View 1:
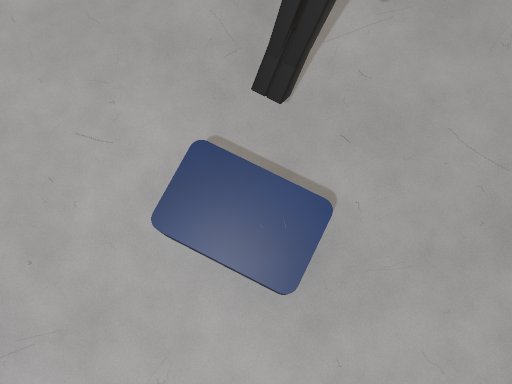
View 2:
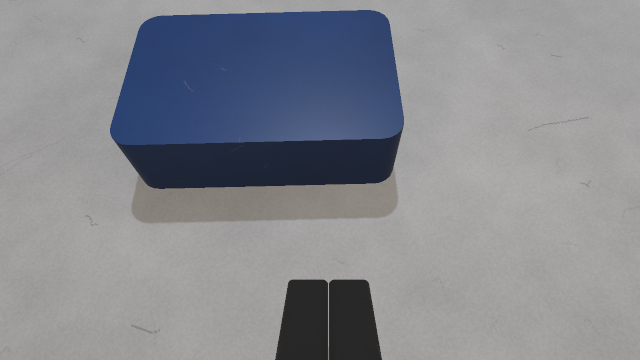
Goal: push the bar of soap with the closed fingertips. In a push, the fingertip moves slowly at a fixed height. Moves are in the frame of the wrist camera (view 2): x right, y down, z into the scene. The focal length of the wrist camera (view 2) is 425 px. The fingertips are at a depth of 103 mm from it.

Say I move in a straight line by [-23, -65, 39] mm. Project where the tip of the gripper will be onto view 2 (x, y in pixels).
[258, 85]

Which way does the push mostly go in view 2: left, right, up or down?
up

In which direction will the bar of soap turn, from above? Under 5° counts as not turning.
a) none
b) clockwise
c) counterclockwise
a
